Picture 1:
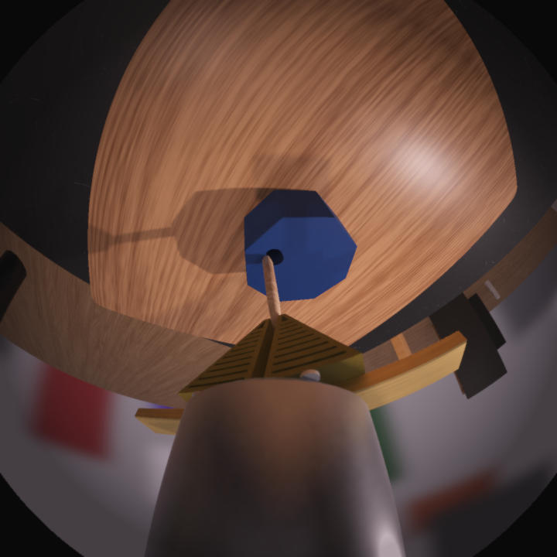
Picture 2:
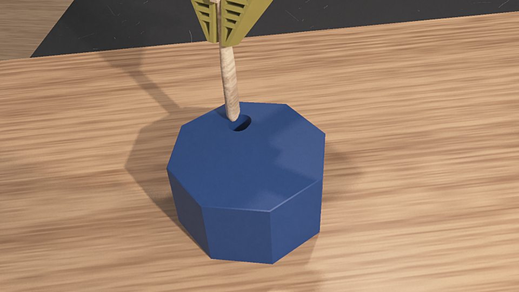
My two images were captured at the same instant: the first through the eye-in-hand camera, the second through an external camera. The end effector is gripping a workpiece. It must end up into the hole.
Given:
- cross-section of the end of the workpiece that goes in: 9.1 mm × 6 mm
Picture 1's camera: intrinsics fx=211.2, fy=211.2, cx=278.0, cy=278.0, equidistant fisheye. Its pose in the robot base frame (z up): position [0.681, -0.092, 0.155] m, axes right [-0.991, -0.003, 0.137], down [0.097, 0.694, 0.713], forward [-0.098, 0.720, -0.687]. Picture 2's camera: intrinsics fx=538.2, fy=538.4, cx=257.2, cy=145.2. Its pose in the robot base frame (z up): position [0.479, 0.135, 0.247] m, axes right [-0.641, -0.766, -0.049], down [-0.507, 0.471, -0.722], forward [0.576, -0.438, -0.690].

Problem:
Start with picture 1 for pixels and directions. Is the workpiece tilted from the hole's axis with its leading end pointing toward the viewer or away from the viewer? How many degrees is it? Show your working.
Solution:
If it were straight, the workpiece would be seen about 41° from end-on
It's seen about 41° from end-on
Its rear end leans 41 - 41 = 0°
=> 0 degrees
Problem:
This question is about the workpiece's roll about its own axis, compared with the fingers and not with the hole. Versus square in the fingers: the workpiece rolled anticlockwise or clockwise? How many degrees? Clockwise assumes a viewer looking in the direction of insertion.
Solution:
0 degrees
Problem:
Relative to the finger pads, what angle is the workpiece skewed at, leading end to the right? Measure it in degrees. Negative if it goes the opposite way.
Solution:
0
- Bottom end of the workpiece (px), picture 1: (267,258)
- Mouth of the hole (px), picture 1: (274,257)
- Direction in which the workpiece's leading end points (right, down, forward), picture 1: [-0.13, -0.72, 0.68]
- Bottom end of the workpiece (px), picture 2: (233,118)
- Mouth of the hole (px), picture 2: (239,122)
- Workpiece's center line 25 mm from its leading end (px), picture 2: (229,83)
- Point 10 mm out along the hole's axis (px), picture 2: (238,109)
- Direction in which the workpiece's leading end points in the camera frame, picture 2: [0.06, 0.72, 0.69]
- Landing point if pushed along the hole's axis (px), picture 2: (233,118)
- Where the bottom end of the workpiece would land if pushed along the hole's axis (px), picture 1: (267,258)
